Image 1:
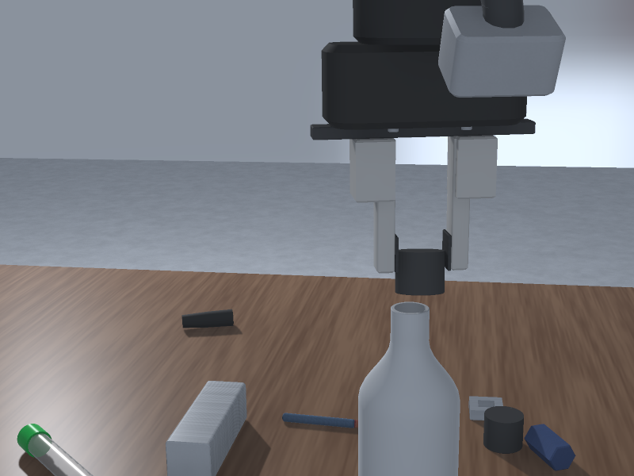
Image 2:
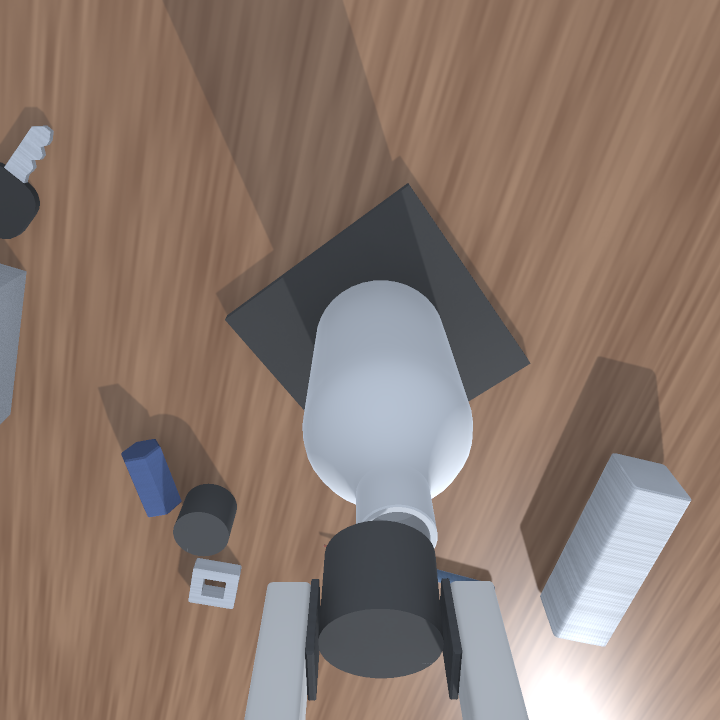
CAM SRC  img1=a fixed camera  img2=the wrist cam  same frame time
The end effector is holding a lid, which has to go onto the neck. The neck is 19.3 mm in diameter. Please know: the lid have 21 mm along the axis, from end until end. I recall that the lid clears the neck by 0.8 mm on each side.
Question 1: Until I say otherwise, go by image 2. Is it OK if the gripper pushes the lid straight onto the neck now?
No. Swing the lid's rear end 2° right and 11° towards the camera, pivoting on its leading end. Shift the lid 4.1 mm right and 2.9 mm away from the camera. Then push it straight on.
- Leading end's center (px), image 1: (419, 292)
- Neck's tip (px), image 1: (410, 307)
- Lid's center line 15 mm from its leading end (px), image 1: (419, 262)
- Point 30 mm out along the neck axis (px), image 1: (410, 249)
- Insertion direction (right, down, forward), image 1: [0.01, 0.97, 0.25]
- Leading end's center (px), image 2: (379, 556)
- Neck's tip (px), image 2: (396, 539)
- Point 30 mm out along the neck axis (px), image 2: (405, 644)
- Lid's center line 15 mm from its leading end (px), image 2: (380, 618)
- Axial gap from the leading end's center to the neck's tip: 8.7 mm
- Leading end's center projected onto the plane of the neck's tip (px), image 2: (378, 530)
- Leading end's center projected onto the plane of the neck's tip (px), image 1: (419, 309)
